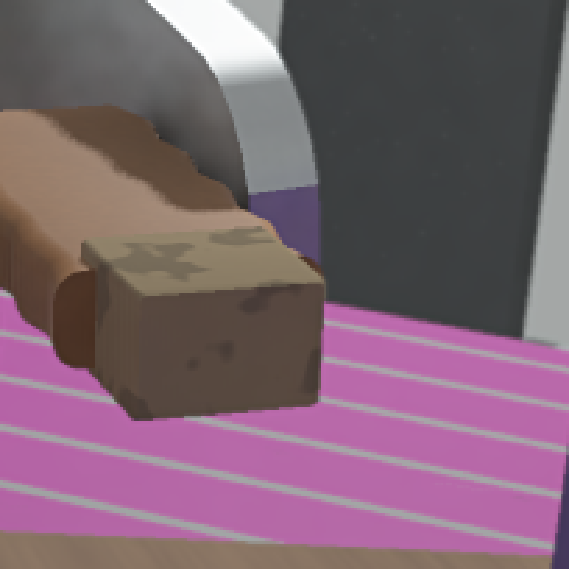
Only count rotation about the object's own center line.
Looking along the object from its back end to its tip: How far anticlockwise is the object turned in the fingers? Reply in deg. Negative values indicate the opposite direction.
+4
